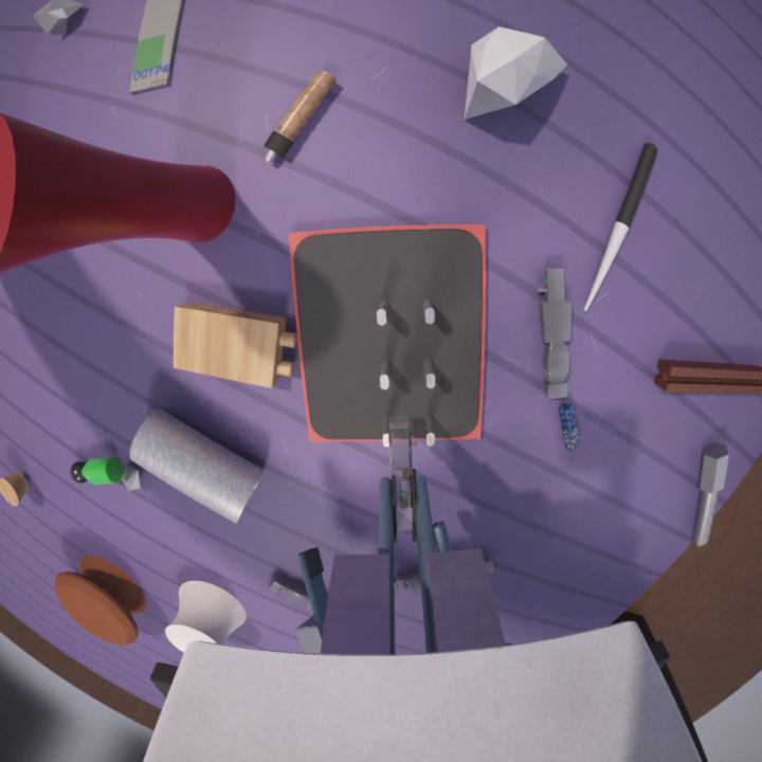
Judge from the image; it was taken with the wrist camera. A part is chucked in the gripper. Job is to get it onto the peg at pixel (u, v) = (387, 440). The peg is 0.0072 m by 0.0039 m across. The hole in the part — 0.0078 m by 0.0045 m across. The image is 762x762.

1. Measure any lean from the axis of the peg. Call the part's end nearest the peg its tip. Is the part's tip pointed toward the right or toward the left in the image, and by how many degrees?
Toward the left, 2.3°
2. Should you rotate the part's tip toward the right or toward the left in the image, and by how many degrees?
Toward the right, 2.3°
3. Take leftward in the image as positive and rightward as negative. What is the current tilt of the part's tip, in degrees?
2.3°
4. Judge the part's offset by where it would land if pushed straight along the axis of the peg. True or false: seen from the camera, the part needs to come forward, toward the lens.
False
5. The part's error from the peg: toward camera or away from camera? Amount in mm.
Toward camera, 8 mm.
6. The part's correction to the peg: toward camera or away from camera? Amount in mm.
Away from camera, 8 mm.
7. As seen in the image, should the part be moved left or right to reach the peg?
Left
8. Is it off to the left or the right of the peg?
right
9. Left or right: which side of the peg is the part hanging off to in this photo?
right
